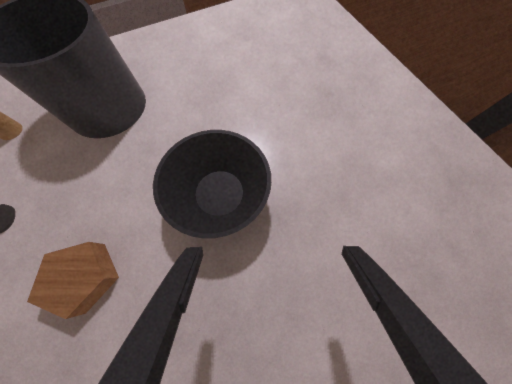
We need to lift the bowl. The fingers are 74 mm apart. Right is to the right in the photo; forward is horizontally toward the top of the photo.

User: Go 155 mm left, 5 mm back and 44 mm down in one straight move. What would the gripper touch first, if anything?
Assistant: Nothing
